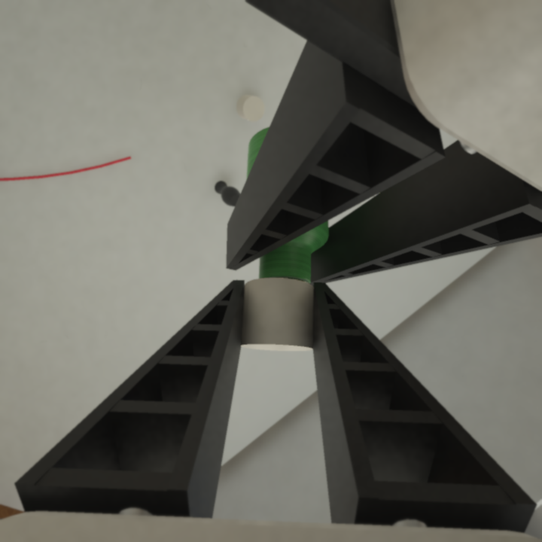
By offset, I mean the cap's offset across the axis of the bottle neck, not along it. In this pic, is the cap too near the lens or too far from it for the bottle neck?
Too near
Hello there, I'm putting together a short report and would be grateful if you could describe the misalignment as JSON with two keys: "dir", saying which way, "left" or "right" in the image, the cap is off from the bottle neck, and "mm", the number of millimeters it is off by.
{"dir": "left", "mm": 1.8}
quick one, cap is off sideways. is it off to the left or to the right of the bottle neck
to the left
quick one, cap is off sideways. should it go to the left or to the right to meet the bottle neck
to the right
